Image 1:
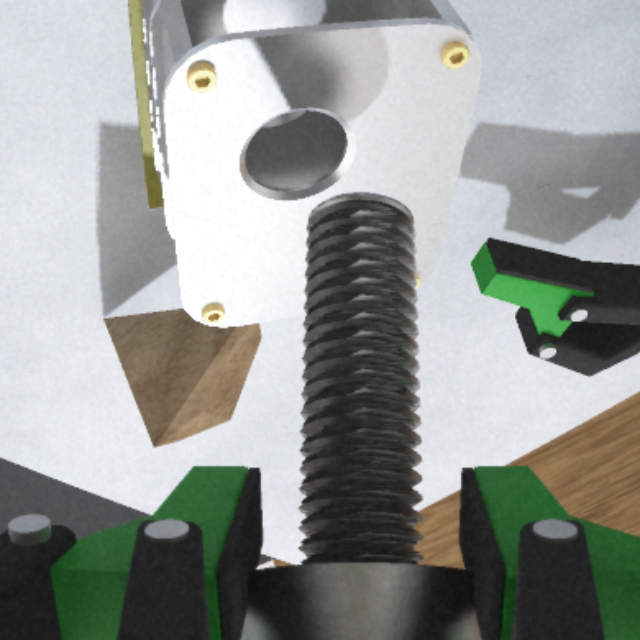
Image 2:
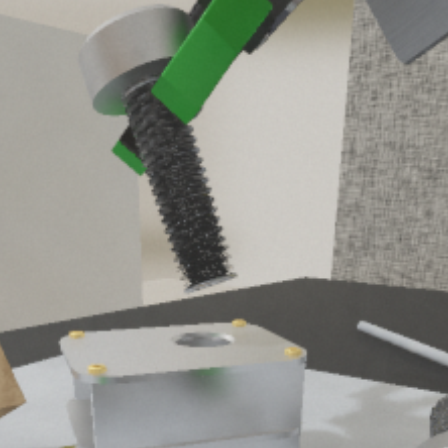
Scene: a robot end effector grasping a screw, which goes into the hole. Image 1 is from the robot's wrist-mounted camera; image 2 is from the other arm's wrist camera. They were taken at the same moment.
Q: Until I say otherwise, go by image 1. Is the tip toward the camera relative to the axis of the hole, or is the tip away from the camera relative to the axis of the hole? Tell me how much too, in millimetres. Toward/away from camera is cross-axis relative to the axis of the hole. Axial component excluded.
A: away, 1.3 mm

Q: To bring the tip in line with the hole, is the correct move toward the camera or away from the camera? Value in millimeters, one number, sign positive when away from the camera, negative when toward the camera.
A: -1.3

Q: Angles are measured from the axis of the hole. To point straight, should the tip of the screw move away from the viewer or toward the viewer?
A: away

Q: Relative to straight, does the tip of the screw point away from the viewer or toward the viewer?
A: toward

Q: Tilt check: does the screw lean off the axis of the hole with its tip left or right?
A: right

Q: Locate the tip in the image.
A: [360, 219]

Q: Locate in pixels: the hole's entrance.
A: [298, 156]

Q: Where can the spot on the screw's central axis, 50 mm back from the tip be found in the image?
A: [360, 568]

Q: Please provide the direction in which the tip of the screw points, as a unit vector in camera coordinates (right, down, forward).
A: [0.00, -0.93, 0.38]

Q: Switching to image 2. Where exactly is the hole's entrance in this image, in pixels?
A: [202, 339]

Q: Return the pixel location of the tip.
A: [211, 285]

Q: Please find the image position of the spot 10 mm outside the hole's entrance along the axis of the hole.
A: [203, 304]

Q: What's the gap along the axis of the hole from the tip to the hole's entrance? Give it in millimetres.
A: 16.1 mm

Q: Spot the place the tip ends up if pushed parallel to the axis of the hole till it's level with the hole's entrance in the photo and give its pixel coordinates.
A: [210, 343]

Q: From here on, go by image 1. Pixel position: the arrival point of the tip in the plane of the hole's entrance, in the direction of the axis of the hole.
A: [331, 149]
